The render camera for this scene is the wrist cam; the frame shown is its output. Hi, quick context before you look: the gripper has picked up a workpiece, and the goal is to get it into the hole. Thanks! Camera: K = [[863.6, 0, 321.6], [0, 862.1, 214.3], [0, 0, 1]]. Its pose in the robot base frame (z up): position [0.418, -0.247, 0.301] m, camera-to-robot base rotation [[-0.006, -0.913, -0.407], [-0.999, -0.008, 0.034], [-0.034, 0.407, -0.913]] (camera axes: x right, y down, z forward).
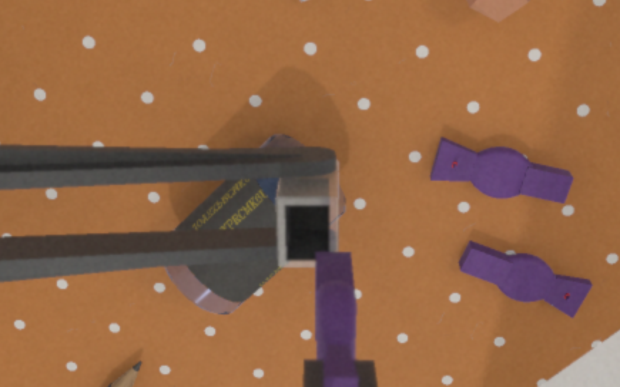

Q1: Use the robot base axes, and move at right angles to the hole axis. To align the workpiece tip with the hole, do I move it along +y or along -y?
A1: +y
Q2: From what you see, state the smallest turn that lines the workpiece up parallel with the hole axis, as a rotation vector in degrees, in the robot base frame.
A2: [-2, -1, 0]
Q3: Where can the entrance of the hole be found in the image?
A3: (307, 233)
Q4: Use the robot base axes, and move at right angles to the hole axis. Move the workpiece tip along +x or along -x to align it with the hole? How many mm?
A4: +x, 9.6 mm
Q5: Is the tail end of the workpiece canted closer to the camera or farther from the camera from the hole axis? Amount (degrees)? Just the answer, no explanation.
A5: closer, 1°
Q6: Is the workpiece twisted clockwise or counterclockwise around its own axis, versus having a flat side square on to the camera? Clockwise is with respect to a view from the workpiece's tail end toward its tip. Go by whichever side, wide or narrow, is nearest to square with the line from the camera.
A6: clockwise
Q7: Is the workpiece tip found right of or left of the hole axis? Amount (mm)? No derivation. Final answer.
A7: right, 5.9 mm
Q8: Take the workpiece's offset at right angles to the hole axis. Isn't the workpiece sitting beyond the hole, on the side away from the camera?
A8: Yes
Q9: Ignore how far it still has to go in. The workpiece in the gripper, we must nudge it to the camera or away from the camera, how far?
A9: To the camera, 9.4 mm.
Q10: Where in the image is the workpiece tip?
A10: (332, 274)
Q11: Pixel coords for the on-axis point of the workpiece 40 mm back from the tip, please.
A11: (337, 374)
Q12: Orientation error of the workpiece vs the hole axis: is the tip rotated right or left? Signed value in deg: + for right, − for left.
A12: -2
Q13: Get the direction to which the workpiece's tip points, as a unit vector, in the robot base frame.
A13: [-0.03, 0.05, -1.00]
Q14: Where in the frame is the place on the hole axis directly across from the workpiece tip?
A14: (307, 235)
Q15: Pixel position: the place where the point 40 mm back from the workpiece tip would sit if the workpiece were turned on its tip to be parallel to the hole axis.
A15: (331, 378)
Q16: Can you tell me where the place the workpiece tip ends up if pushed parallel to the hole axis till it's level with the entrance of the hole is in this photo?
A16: (332, 272)
